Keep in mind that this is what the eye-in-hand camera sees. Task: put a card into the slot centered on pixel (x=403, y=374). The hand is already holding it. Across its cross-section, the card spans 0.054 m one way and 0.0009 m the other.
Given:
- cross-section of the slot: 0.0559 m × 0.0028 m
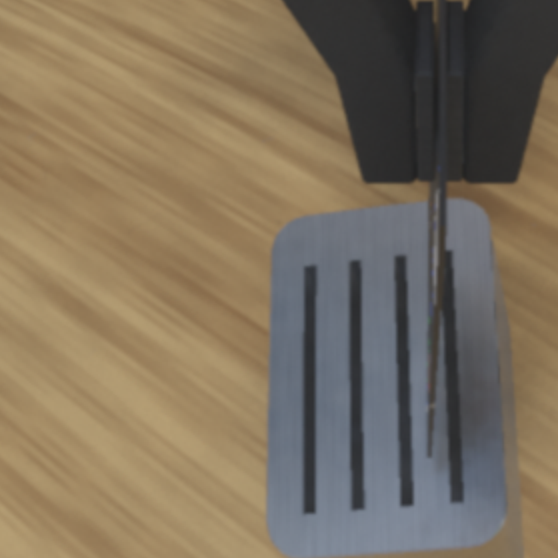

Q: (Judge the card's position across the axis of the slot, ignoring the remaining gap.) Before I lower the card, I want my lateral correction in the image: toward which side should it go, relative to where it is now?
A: The left.
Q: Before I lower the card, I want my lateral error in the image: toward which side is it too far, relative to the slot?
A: The right.
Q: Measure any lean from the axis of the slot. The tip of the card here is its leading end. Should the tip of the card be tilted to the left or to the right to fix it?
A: The tip should be tilted to the right.
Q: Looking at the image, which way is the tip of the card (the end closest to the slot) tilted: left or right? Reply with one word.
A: left
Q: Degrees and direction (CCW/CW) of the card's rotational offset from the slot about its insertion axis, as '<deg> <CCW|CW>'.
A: 2 CW
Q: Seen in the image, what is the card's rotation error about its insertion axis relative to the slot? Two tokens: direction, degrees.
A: clockwise 2
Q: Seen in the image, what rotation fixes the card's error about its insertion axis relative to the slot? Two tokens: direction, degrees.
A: anticlockwise 2
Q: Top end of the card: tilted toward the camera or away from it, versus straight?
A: Toward
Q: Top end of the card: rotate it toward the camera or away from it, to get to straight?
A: Away
